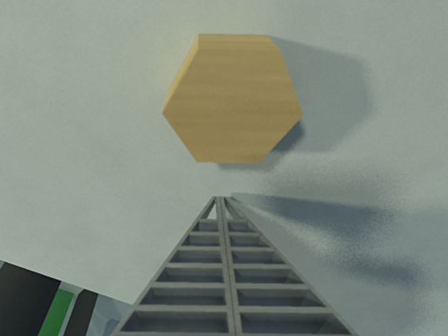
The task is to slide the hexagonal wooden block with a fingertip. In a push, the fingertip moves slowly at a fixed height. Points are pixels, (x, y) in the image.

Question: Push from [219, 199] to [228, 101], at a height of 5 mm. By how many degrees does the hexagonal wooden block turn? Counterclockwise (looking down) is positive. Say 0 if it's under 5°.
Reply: 0
